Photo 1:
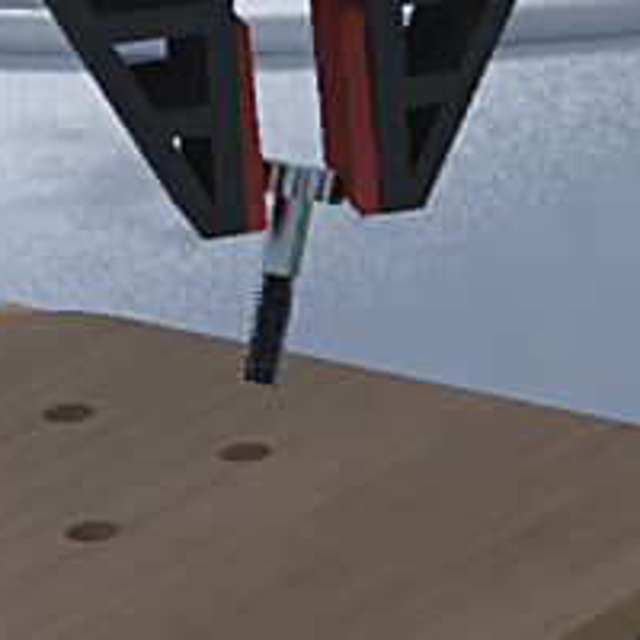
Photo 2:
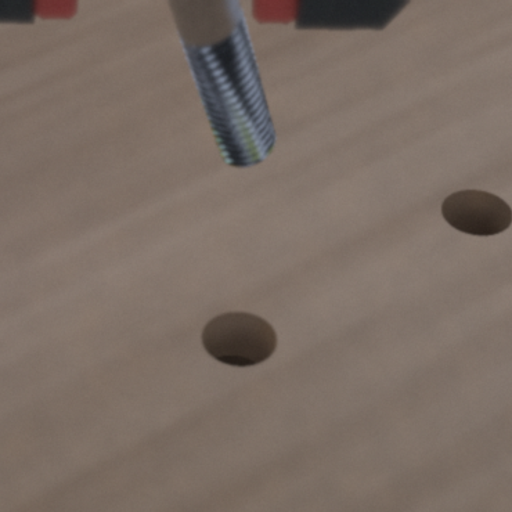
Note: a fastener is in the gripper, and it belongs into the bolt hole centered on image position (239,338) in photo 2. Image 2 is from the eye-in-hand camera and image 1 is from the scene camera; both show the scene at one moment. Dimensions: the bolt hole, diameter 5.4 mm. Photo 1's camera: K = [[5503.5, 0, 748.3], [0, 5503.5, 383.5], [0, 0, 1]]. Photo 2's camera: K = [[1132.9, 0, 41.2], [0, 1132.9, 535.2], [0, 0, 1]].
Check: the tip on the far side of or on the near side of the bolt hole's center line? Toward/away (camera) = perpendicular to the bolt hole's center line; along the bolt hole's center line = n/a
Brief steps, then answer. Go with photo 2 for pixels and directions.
Photo 2: tip at (248, 145), bolt hole at (239, 338)
Photo 1: tip at (258, 384), bolt hole at (244, 452)
Let g be the gap along the axis, d the offset away from photo 2's camera, and s the offset to the right in photo 2
s ≈ -1.3 mm
In photo 2 it looks 12.8 mm out along the axis: 0.7 g + 0.71 d + 0.01 s = 12.8
In photo 1 it looks 6.5 mm out along the axis: 0.93 g - 0.36 d - 0.03 s = 6.5
Solving: g = 10.1 mm, d = 8.1 mm
So: far side
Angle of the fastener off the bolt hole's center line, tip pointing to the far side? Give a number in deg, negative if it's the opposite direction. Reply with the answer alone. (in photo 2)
+14
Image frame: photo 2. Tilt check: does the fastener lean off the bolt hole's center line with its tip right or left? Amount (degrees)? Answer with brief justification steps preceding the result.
Tip at (248, 145)
10 mm back along its center line: (214, 35)
If it were straight, that would be at (267, 6)
The difference has a component of 48.0 px left
At about 16.64 px/mm, that's 48.0 / 16.64 = 2.9 mm
Its upper end leans asin(2.9 / 10) = 17° that way, so its tip points right
So: right, 17°
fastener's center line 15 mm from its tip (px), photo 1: (287, 234)
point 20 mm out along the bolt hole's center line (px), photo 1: (228, 264)
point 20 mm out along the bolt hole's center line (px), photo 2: (277, 89)
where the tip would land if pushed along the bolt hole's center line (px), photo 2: (232, 259)
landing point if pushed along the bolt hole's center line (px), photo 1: (266, 479)
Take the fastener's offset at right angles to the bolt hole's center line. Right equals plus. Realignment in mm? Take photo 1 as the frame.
-1.9 mm
